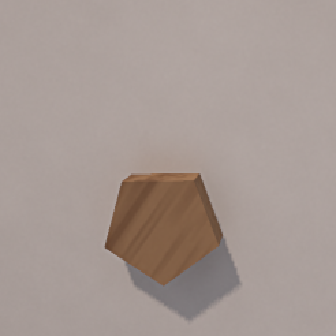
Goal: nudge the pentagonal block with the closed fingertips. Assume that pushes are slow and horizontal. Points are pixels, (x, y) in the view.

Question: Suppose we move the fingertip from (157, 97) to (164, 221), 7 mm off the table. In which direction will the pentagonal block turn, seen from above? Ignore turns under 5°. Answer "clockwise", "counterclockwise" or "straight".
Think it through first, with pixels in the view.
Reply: In the view, it goes mostly down.
The center of mass is at (164, 223).
The push's line passes through the center of mass.
Pushing down, through the center of mass, slides it with almost no turn.
Answer: straight
